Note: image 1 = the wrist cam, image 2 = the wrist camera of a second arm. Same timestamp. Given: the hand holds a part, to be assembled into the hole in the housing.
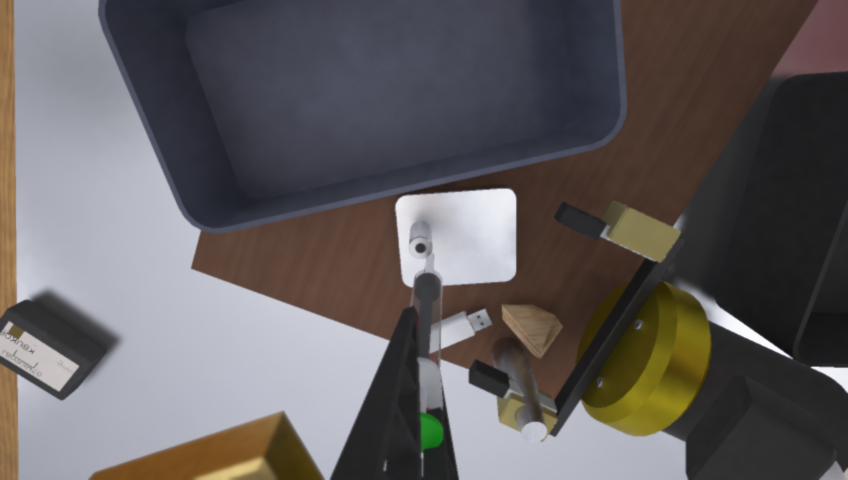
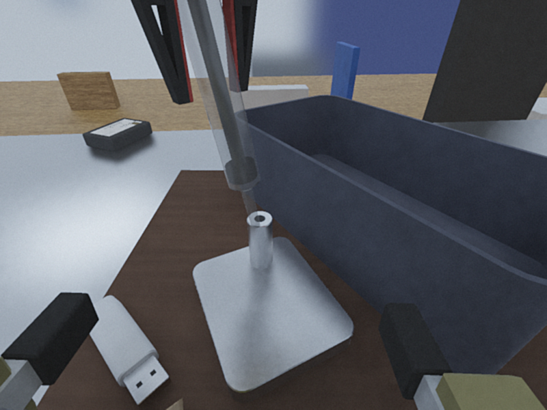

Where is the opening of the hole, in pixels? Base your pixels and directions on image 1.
[420, 248]
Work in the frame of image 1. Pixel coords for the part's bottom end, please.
[430, 255]
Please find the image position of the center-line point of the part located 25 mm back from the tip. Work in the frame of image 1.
[428, 283]
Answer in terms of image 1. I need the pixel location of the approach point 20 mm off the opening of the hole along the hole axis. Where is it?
[420, 263]
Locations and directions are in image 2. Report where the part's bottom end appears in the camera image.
[256, 225]
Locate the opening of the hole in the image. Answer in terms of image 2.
[259, 218]
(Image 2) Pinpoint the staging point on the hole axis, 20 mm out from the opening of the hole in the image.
[258, 181]
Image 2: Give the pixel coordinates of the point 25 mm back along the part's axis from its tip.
[243, 177]
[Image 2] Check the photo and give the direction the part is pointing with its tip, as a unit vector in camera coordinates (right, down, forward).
[0.16, 0.80, 0.57]
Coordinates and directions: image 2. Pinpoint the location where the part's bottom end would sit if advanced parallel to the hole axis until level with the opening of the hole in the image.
[256, 226]
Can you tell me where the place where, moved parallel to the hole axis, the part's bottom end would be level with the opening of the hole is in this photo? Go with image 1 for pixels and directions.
[430, 254]
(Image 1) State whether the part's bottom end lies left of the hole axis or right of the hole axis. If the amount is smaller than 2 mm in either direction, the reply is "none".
Right
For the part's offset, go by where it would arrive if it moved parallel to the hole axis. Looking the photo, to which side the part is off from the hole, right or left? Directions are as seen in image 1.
Right
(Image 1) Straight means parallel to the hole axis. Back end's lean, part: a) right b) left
b
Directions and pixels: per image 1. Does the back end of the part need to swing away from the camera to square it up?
No
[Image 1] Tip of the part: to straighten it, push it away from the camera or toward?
Away
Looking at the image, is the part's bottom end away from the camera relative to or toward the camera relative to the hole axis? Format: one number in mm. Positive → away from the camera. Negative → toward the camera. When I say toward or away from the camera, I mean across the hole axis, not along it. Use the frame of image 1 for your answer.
4
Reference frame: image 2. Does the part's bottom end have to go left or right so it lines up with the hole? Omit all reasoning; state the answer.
Right
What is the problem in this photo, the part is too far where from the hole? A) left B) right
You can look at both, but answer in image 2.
A
